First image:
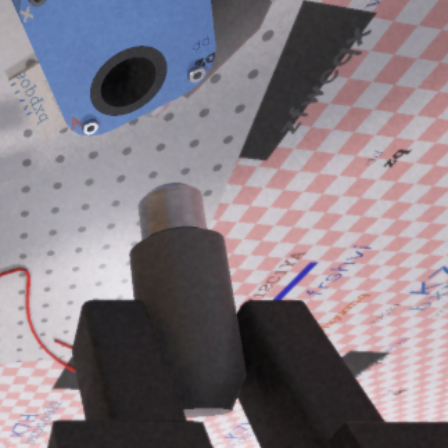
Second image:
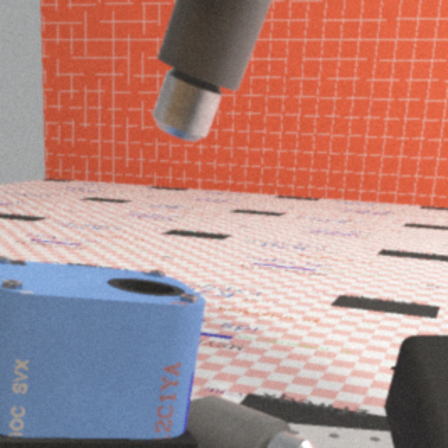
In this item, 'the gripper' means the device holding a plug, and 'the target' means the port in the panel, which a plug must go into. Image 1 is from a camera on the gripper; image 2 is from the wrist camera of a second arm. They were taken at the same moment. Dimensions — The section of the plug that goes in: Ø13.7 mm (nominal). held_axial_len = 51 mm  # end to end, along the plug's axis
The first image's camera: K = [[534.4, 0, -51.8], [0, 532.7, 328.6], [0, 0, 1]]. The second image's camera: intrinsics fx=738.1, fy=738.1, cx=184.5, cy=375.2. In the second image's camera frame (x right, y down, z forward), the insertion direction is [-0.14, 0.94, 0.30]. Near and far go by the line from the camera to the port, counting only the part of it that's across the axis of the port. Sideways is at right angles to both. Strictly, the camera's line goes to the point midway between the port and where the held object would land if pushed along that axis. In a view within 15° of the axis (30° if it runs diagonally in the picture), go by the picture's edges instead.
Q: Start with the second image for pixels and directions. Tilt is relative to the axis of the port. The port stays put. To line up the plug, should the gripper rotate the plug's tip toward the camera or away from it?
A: Rotate the tip 11° toward the camera.

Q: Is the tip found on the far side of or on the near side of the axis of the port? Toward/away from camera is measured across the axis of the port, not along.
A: Near side

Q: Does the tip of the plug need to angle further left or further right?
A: Further right

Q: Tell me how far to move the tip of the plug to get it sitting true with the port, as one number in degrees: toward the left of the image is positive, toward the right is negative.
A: -12°
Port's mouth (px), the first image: (128, 82)
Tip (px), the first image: (168, 193)
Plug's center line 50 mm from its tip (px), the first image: (196, 409)
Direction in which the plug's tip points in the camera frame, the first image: [0.01, -0.96, 0.29]
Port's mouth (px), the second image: (146, 287)
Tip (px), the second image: (176, 133)
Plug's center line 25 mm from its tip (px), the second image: (215, 23)
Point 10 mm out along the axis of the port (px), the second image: (151, 247)
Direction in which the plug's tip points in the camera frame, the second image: [-0.35, 0.83, 0.45]
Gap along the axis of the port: 38 mm
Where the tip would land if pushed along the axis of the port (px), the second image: (155, 289)
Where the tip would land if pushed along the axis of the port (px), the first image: (120, 92)

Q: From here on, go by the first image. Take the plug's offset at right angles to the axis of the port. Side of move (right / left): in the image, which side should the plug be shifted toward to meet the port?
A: Right
